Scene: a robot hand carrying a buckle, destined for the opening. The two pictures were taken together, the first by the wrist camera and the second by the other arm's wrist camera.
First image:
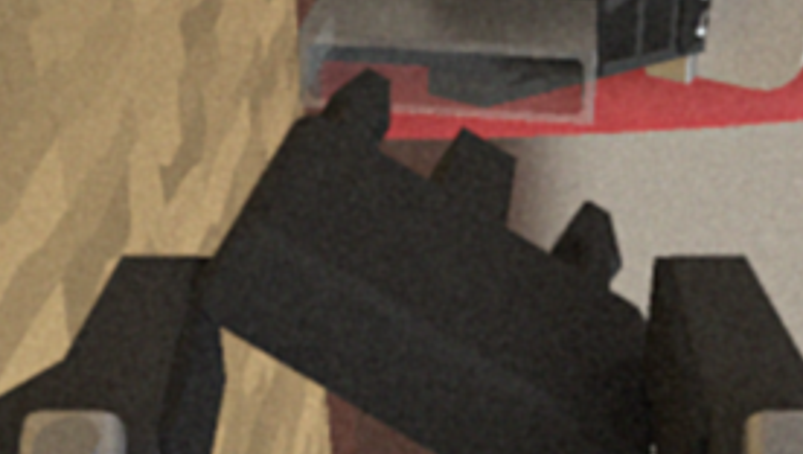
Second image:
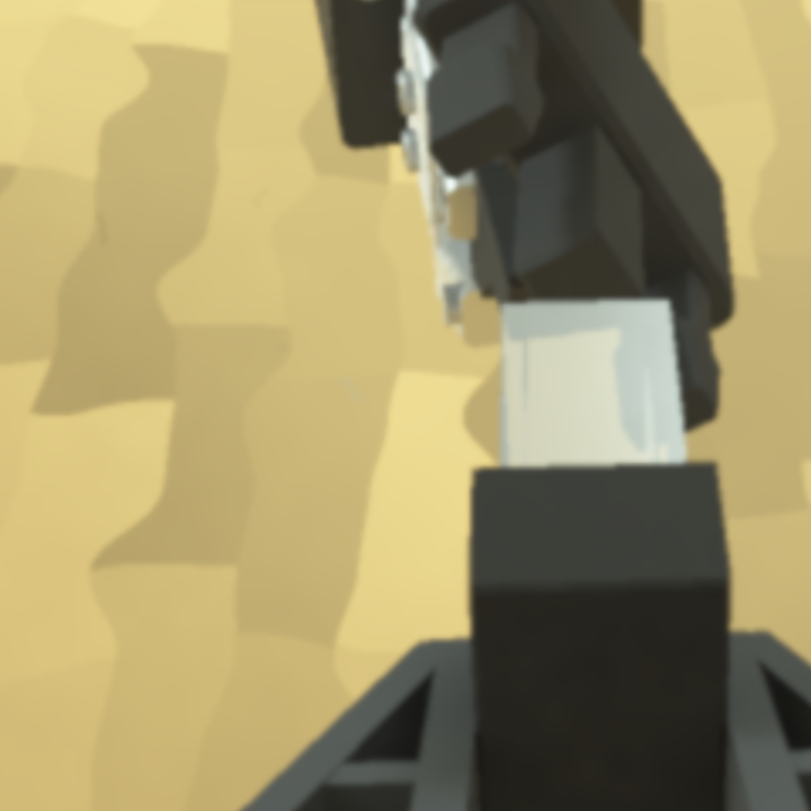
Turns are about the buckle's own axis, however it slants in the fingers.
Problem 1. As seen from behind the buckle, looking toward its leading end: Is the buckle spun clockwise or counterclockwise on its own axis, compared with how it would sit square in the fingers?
Clockwise

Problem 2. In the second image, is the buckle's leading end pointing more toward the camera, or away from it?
Toward
